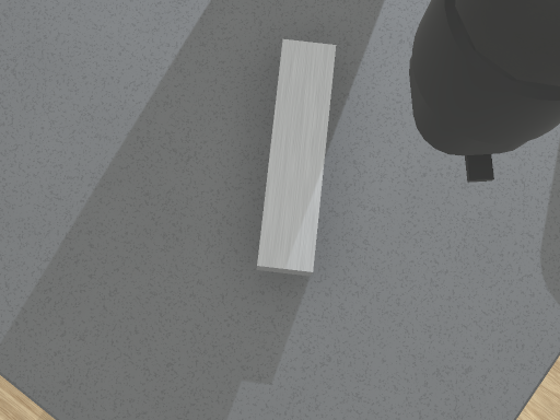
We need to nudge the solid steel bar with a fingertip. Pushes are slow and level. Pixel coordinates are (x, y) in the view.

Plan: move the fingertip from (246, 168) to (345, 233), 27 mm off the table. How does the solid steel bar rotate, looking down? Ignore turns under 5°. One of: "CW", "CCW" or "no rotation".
CCW
